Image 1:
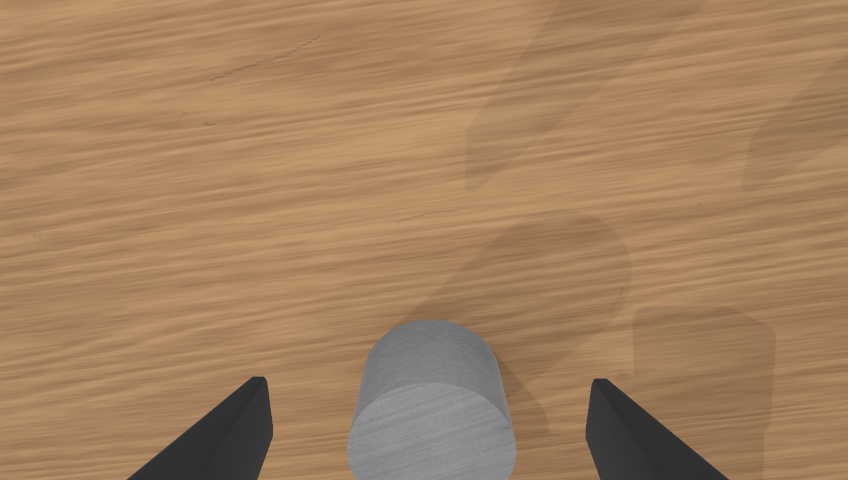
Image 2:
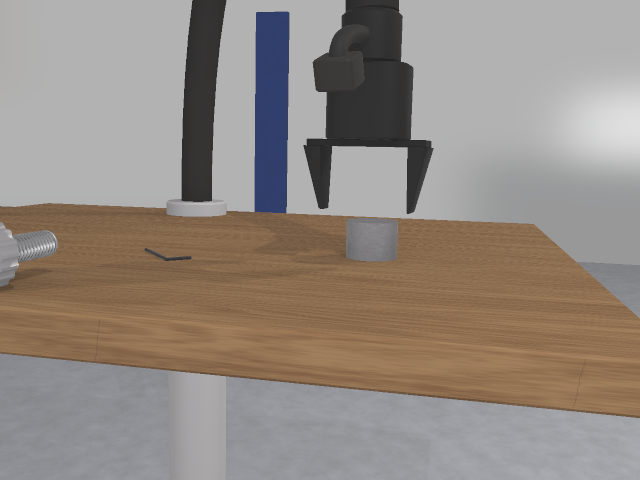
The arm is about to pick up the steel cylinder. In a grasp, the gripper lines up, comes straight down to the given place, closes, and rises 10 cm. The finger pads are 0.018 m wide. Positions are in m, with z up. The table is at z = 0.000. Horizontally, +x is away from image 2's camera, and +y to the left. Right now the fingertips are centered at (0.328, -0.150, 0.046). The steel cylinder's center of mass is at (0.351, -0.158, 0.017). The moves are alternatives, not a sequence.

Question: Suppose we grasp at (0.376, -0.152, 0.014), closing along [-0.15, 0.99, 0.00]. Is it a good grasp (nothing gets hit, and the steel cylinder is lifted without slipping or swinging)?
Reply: No

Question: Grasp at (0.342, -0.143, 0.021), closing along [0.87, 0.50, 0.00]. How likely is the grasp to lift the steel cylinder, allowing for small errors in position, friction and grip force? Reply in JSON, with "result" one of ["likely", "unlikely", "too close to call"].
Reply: {"result": "too close to call"}

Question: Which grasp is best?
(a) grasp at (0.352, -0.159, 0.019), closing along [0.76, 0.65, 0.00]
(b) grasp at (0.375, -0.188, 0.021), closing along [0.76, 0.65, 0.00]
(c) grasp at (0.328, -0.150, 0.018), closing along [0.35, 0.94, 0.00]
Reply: (a)

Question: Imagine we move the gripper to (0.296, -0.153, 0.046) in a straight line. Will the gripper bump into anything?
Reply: No

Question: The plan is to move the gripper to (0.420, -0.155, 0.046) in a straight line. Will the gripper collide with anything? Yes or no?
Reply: No

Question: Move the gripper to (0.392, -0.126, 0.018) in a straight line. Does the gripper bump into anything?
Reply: Yes
